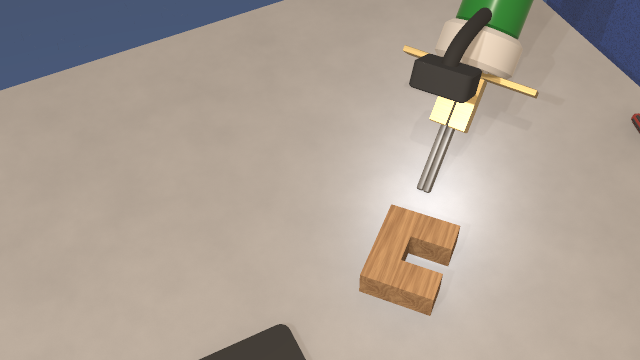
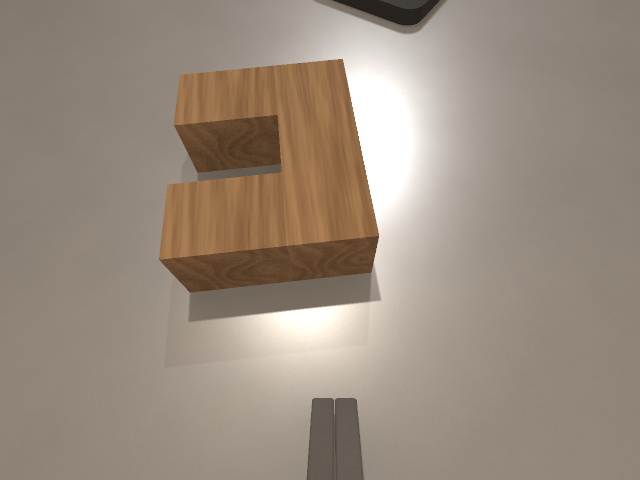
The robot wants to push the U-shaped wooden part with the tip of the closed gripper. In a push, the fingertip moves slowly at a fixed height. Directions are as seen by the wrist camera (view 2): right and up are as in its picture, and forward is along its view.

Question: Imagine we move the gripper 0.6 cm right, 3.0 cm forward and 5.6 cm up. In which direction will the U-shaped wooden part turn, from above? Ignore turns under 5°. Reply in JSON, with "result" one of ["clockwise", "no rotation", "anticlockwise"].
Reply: {"result": "anticlockwise"}
